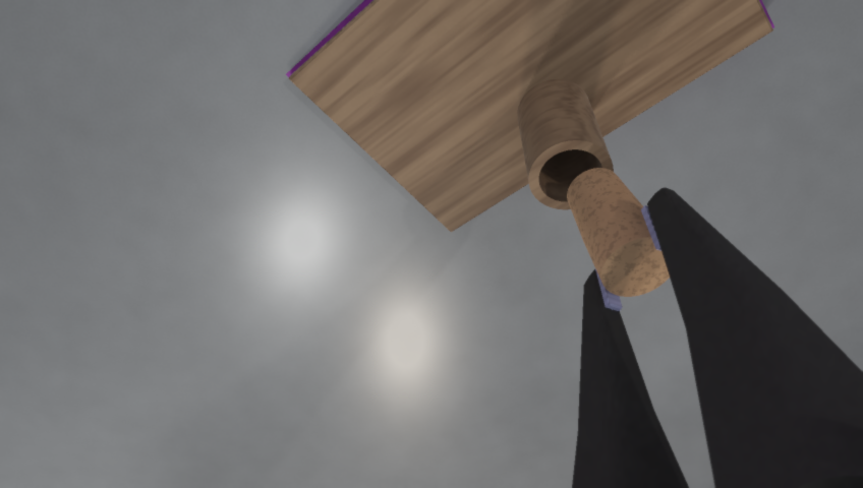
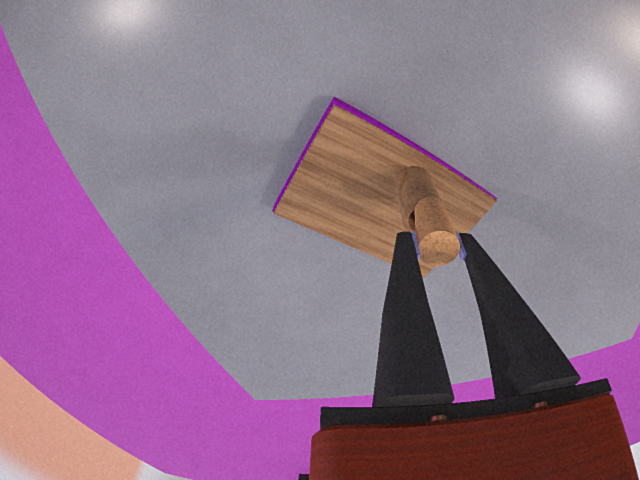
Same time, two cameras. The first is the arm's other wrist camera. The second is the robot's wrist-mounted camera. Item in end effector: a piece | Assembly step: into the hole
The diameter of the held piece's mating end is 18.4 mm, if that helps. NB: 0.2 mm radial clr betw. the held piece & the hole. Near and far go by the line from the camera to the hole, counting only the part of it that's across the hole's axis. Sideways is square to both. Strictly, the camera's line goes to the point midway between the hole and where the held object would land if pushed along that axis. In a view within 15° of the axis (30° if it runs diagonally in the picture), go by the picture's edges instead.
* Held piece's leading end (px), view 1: (593, 191)
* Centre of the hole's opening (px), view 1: (570, 176)
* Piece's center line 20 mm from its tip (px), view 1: (617, 231)
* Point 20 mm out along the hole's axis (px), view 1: (582, 218)
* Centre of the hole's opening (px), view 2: (424, 219)
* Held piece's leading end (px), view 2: (429, 210)
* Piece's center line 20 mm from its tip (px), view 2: (434, 230)
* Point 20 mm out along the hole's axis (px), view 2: (432, 243)
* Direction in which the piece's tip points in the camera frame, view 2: [0.13, -0.55, 0.82]
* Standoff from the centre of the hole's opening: 2.2 mm
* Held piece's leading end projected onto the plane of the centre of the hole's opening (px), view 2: (428, 208)
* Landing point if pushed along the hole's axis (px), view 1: (592, 186)
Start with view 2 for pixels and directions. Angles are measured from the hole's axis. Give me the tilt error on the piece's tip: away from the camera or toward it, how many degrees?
Away from the camera, 8°
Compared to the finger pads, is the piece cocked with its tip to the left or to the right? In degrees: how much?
5° right
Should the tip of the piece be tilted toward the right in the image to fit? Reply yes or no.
no
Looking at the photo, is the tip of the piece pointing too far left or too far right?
It's pointing too far right.
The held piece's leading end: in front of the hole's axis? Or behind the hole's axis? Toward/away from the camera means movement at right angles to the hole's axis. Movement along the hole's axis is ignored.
In front
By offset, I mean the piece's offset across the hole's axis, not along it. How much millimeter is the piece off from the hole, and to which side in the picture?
3.9 mm to the right
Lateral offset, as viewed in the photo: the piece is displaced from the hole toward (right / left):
Right
